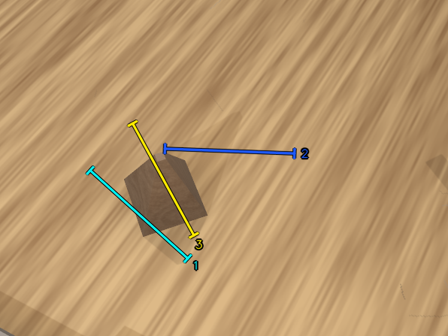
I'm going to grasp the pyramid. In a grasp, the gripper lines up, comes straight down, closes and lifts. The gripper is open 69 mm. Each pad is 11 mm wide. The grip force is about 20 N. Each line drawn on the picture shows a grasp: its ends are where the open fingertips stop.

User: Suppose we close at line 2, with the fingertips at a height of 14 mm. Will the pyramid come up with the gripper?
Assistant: No
